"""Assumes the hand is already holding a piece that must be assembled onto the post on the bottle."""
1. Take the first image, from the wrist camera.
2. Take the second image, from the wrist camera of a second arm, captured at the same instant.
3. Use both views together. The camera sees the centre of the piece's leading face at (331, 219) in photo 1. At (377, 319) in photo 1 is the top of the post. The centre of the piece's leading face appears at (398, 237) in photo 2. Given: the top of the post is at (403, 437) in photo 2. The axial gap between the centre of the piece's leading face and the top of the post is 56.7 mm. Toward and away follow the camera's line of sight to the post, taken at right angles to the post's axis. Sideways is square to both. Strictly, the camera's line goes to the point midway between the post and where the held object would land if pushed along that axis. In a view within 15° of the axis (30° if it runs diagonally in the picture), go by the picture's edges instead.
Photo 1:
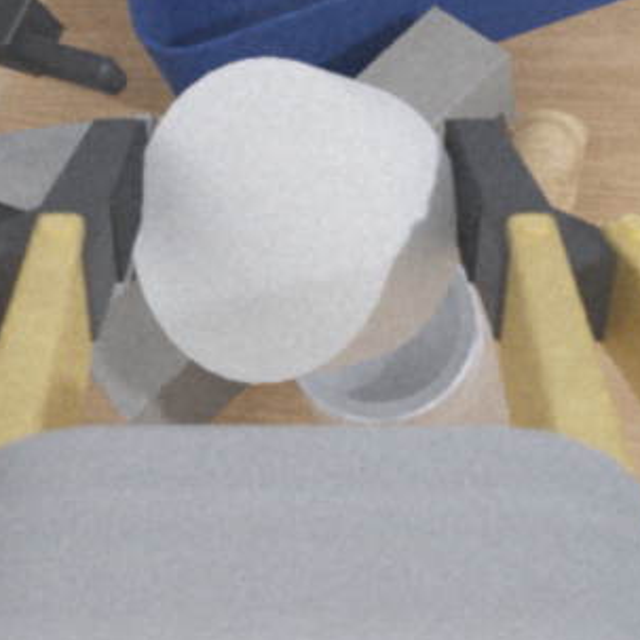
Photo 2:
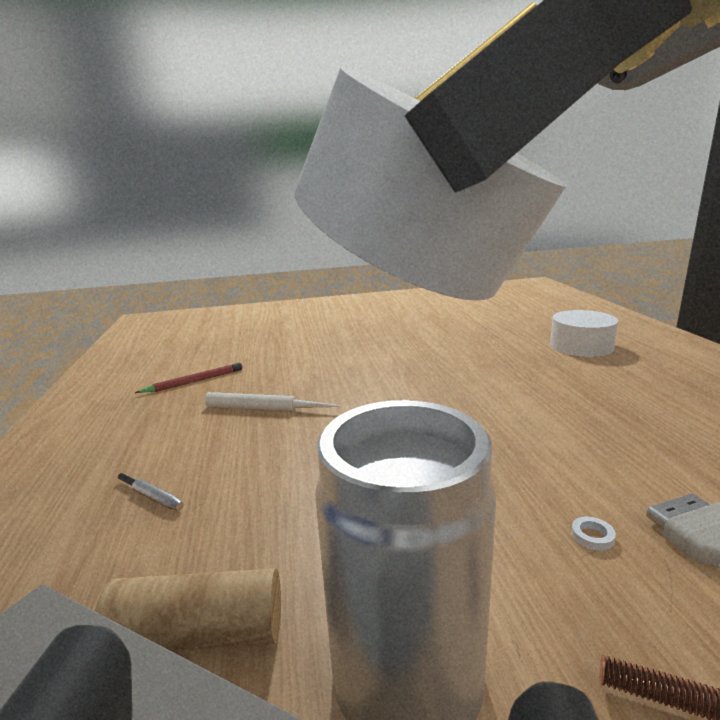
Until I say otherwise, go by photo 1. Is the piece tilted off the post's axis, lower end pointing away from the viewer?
Yes
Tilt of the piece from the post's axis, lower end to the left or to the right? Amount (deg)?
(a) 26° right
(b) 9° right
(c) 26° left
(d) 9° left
a
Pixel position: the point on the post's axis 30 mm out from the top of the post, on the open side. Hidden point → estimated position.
(355, 272)
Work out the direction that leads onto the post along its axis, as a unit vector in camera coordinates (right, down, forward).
[0.24, 0.55, 0.80]
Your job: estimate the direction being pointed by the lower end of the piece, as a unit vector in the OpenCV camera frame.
[0.53, 0.14, 0.83]
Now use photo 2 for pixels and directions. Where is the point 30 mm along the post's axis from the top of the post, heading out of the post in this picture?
(401, 339)
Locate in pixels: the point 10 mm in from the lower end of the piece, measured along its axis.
(417, 200)
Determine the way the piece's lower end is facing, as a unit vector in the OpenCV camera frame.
[-0.41, 0.77, 0.50]
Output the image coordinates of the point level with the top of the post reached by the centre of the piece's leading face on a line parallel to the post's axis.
(402, 436)
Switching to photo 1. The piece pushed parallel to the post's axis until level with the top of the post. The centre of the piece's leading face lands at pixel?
(379, 319)
